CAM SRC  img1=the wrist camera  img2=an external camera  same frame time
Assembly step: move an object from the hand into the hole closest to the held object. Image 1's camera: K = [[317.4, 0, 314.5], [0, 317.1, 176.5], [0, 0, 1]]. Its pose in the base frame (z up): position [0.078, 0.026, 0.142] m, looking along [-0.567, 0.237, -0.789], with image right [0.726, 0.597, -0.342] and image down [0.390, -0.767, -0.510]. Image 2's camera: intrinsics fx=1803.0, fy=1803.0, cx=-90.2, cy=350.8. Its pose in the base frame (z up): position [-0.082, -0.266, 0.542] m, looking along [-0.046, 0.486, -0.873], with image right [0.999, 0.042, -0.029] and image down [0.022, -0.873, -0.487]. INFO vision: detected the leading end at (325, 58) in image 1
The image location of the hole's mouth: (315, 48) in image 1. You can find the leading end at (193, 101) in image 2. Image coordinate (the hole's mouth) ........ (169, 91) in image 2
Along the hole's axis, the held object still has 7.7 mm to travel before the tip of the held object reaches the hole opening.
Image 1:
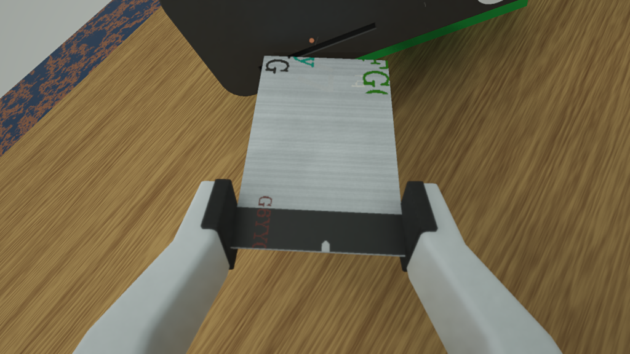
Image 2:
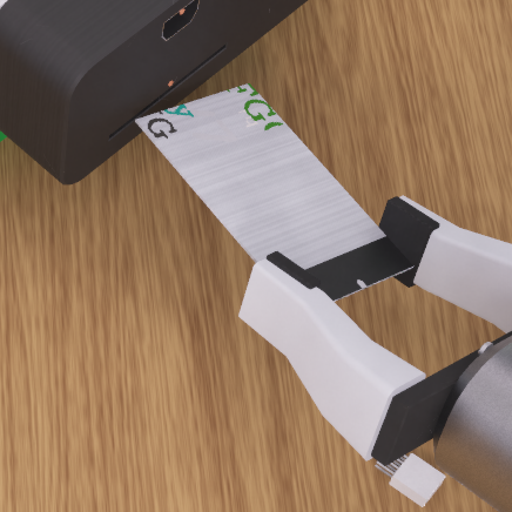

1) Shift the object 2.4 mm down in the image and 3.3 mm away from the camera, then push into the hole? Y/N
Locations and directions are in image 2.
No. That move goes the wrong way. Tilt the object's back end 9° up in the image and 2° away from the camera, pivoting on its leading end. Roll it 20° counterclockwise, as seen from its back end. Move the object 2.4 mm down in the image and 3.3 mm toward the camera. Then guide it straight in.
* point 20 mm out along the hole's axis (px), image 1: (319, 76)
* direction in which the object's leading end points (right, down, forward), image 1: [0.05, -0.87, 0.48]
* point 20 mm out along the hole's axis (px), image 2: (213, 126)
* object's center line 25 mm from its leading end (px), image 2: (239, 154)
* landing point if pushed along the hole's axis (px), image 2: (176, 87)
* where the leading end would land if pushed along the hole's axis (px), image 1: (324, 48)
